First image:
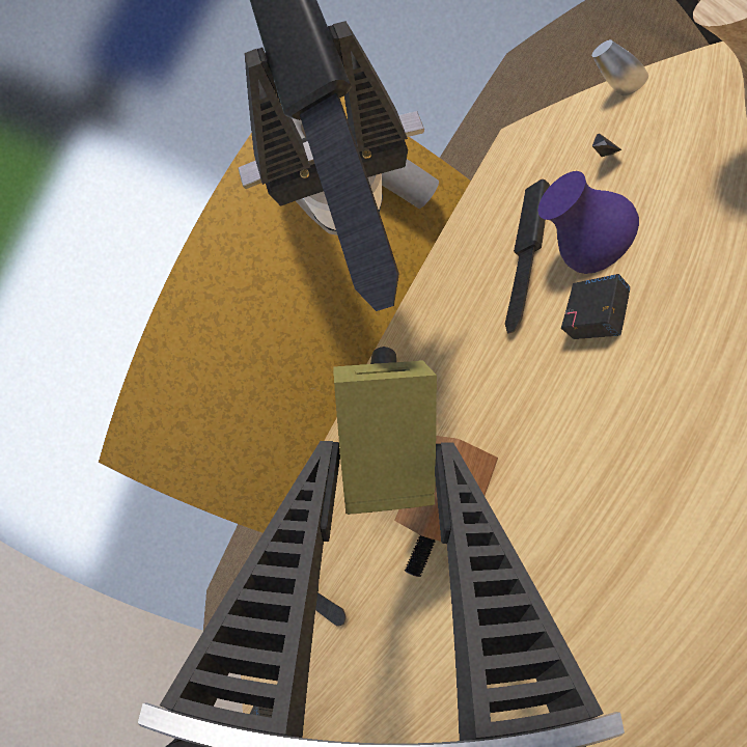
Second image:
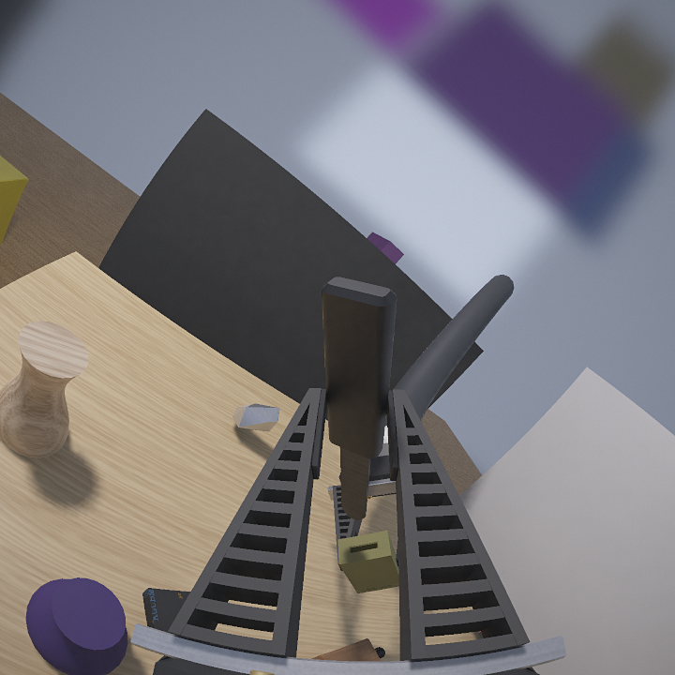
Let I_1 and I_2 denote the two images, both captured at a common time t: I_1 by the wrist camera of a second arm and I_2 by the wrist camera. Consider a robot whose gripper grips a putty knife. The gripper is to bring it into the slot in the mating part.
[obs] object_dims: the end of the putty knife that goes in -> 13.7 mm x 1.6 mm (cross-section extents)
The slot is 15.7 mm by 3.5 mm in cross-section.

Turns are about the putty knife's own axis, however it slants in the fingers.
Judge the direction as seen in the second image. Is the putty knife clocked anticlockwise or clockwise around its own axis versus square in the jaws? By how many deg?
26 degrees clockwise
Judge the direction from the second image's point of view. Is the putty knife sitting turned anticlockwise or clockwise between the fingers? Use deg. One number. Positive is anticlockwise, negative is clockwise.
-26
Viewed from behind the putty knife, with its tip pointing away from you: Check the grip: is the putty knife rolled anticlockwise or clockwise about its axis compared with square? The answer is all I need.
clockwise
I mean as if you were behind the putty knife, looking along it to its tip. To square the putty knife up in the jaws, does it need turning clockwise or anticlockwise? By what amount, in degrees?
26 degrees anticlockwise
